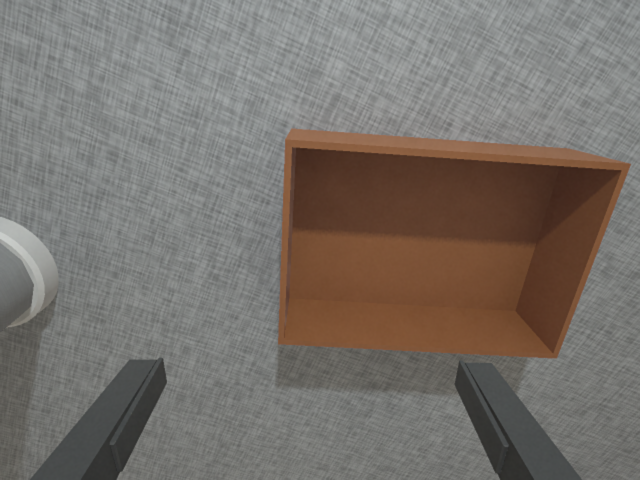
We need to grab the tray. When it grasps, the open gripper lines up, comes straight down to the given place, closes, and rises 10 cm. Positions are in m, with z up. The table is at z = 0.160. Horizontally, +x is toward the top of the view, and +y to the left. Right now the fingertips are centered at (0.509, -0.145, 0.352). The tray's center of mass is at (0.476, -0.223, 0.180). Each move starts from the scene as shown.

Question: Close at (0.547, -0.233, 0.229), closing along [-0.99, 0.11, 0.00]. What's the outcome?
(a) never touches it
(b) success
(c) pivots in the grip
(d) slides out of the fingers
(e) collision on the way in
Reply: a

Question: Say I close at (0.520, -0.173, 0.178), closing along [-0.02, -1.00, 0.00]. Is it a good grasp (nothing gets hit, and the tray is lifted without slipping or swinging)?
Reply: No

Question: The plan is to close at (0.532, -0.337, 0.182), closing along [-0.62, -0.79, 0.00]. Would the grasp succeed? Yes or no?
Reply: No

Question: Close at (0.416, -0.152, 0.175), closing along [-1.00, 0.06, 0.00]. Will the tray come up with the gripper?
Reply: Yes.

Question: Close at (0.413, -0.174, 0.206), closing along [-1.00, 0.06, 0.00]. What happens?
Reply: It's held firmly, and lifts cleanly.

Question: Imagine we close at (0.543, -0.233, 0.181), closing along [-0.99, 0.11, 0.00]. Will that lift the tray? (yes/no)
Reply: yes

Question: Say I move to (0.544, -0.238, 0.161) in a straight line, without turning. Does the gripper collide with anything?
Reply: Yes

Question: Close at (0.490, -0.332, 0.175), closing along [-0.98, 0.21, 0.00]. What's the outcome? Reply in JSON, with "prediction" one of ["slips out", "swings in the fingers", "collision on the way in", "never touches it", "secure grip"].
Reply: {"prediction": "collision on the way in"}

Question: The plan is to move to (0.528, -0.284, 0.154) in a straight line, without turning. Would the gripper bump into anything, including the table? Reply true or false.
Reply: true

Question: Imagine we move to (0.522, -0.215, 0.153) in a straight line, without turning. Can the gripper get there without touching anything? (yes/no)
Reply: no
